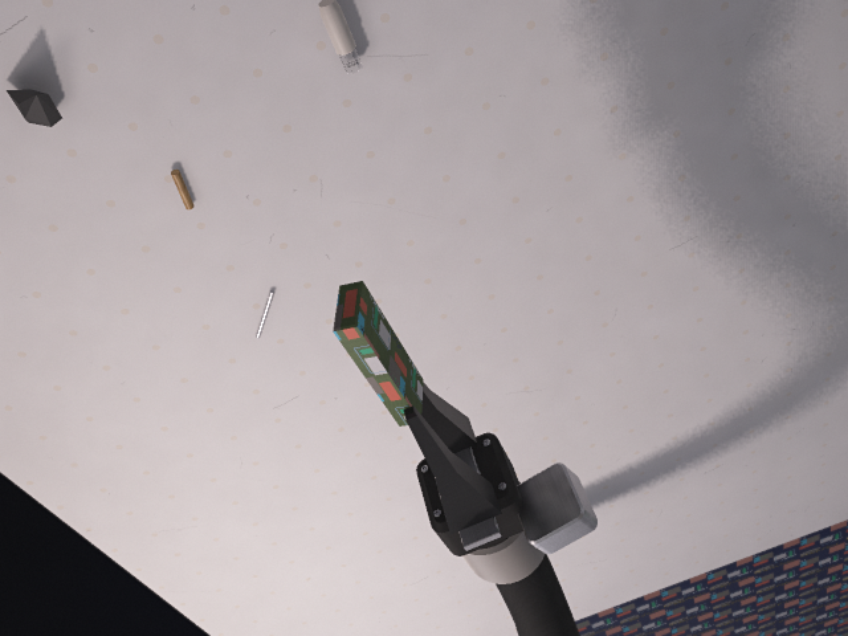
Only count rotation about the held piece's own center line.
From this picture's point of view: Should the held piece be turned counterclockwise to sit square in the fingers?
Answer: yes

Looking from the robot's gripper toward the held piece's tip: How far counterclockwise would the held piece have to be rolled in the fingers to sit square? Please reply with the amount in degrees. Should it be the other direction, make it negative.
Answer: -17

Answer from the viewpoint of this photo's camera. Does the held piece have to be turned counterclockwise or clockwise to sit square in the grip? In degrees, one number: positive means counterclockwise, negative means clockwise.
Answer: 17
